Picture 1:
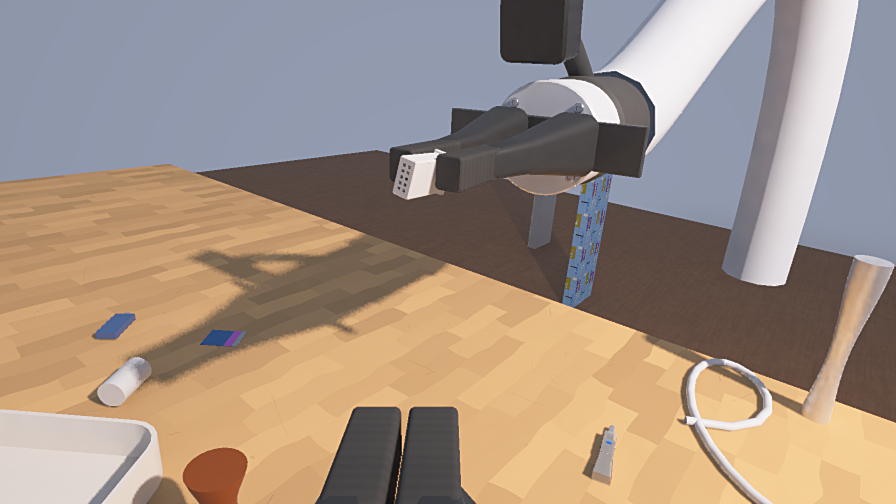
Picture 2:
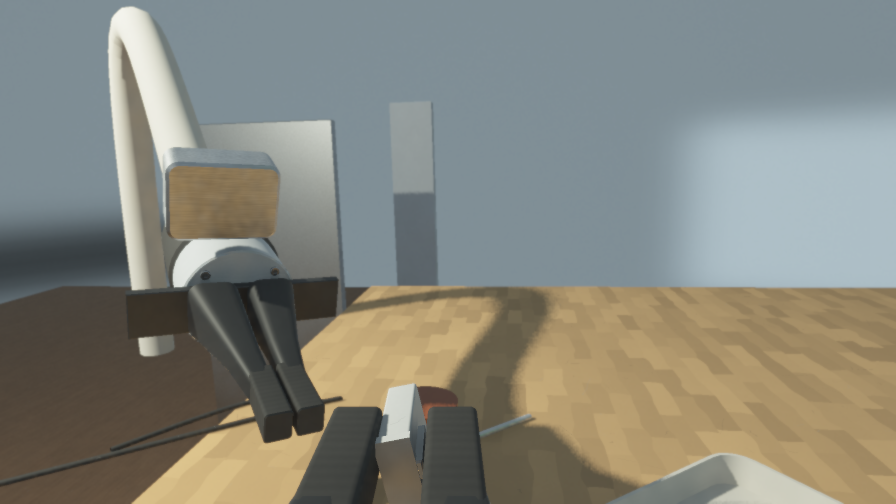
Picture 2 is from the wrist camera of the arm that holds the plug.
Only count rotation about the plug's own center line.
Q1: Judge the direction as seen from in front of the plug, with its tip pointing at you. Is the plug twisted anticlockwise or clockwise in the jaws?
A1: clockwise
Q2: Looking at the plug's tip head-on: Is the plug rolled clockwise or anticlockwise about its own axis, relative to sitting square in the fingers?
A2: clockwise
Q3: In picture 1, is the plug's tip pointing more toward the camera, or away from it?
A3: toward
